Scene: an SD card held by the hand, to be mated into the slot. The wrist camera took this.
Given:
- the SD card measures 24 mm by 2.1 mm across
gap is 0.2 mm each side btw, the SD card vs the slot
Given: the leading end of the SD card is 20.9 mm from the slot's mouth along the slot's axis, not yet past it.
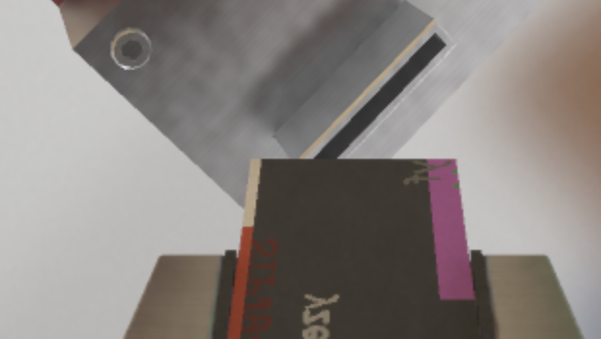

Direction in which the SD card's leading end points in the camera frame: [0.00, -0.35, 0.94]
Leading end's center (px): (353, 166)

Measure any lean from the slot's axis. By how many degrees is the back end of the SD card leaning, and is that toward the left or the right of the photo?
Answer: 16°, toward the left.

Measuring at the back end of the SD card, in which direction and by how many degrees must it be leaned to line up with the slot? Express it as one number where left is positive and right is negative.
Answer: -16°
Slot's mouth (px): (377, 103)

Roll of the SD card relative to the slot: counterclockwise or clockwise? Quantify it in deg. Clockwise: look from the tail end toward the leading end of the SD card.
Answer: 41° clockwise
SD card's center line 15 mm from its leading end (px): (353, 244)

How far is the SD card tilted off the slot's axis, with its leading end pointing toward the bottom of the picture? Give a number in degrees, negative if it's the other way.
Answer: -14

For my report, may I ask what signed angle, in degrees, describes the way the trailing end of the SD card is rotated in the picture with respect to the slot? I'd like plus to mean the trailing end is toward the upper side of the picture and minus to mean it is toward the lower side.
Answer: -14°
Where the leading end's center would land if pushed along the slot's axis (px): (309, 115)
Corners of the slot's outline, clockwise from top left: (435, 32), (446, 44), (320, 176), (307, 163)
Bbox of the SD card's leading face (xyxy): [251, 158, 456, 173]

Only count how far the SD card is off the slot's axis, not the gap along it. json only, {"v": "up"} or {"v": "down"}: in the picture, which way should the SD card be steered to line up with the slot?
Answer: {"v": "up"}

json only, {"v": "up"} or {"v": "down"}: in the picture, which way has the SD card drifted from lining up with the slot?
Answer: {"v": "down"}
